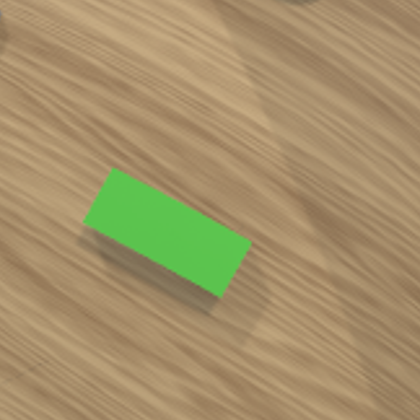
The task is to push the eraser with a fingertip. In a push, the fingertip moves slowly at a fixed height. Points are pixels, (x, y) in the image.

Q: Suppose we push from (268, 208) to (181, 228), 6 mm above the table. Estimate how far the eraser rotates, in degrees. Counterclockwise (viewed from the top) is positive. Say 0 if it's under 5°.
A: -18
